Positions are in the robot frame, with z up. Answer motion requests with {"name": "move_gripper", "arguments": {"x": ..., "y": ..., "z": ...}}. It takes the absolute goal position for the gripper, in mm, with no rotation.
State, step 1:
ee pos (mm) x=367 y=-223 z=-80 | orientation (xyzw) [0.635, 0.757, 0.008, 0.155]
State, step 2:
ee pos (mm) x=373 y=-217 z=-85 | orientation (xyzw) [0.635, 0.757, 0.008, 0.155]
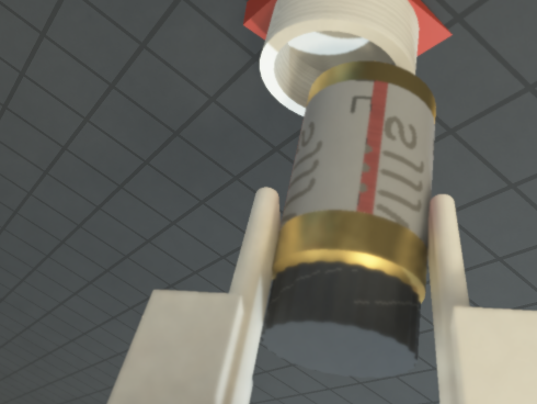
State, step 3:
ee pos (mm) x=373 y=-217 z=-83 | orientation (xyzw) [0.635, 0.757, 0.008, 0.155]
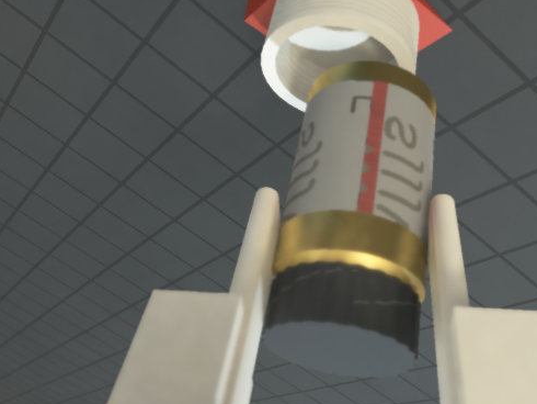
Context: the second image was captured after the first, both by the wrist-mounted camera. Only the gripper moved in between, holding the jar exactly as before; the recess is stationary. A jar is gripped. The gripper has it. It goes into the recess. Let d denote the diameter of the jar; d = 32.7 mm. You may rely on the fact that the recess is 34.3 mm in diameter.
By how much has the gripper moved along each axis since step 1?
x=6 y=6 z=-3
